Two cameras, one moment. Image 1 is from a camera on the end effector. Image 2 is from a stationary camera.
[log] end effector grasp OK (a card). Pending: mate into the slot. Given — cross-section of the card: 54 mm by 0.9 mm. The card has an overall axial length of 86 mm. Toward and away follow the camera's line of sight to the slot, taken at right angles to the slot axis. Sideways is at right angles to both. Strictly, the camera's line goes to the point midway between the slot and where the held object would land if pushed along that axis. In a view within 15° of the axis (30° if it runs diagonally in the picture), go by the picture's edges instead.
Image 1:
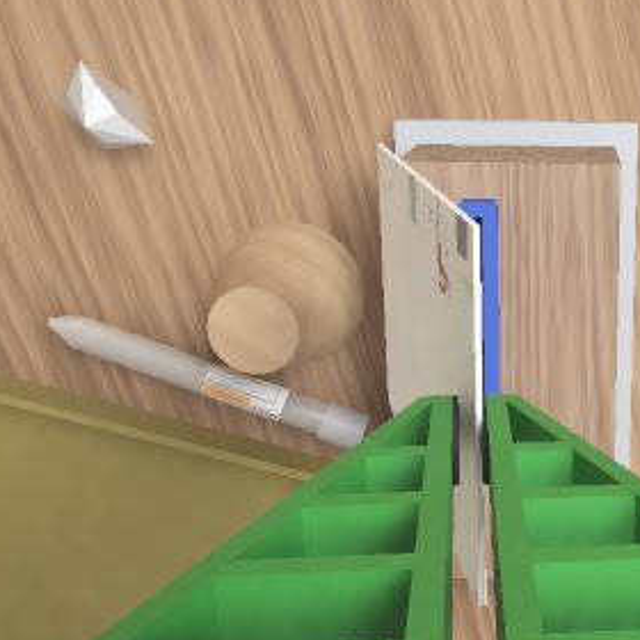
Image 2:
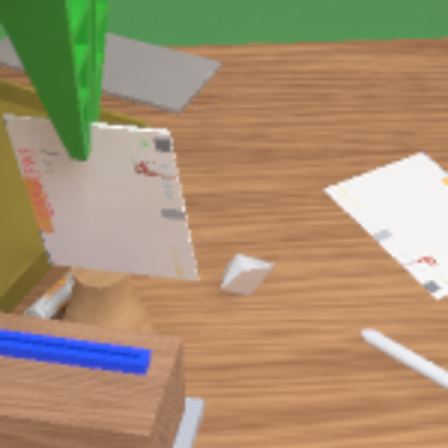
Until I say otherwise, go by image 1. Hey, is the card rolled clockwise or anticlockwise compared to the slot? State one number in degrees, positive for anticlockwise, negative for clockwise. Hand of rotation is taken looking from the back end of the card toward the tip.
0
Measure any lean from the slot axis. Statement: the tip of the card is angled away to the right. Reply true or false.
false
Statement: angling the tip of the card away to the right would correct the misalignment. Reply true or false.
true
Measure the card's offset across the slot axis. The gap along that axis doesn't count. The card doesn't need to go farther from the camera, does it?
Yes, it does.
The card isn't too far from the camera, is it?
No, it isn't.
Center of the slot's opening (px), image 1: x=479, y=336
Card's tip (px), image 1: x=385, y=278
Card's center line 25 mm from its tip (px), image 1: x=405, y=309
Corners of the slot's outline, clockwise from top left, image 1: x=472, y=218, x=482, y=218, x=485, y=447, x=477, y=447
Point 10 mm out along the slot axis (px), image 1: x=475, y=348
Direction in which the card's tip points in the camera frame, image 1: [-0.32, -0.30, 0.90]
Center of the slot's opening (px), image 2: x=64, y=346
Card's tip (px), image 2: x=124, y=271
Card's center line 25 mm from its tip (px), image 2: x=113, y=232
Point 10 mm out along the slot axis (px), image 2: x=62, y=325
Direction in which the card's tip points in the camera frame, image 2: [0.09, 0.61, 0.79]
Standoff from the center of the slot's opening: 23.6 mm
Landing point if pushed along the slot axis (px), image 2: x=127, y=321
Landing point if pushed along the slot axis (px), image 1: x=402, y=254
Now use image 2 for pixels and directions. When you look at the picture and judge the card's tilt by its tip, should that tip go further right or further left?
The tip should go further left.
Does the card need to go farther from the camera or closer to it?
Closer to the camera, by 10.0 mm.
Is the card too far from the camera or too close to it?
Too far from the camera, by 10.0 mm.
